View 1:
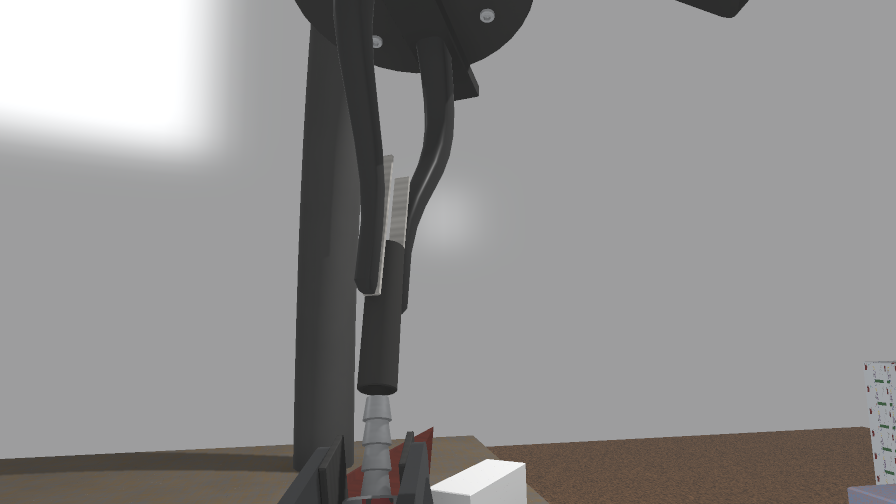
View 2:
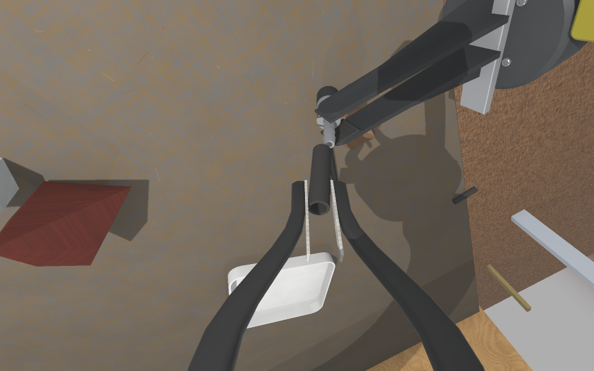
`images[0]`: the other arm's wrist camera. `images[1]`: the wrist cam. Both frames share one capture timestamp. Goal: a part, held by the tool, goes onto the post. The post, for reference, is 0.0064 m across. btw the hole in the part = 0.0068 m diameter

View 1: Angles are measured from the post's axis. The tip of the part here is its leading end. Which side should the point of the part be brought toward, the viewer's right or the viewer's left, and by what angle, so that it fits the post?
The viewer's right, 3°
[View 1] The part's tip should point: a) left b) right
b
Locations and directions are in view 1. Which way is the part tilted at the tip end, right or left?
Left
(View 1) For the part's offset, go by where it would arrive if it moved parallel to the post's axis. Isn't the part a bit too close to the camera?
No
